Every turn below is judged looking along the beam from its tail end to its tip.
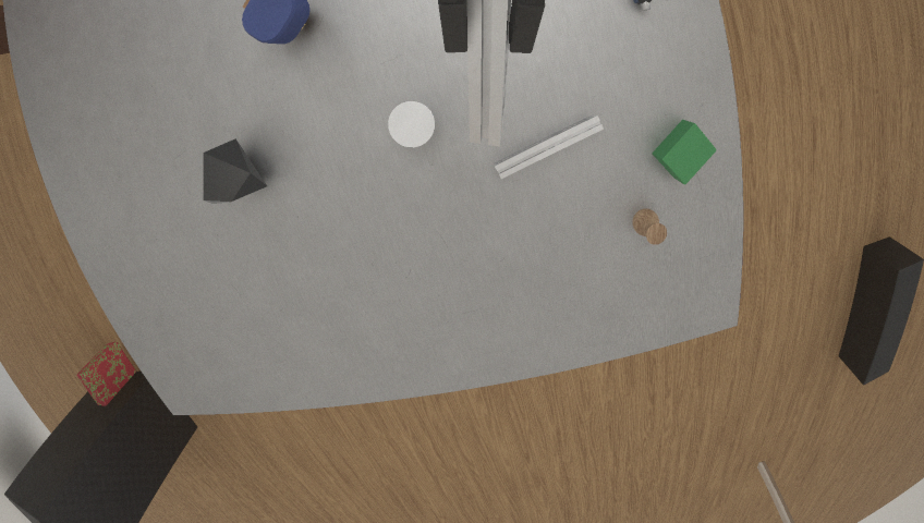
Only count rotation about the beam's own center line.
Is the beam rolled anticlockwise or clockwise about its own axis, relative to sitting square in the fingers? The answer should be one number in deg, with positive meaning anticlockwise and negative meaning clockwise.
-11
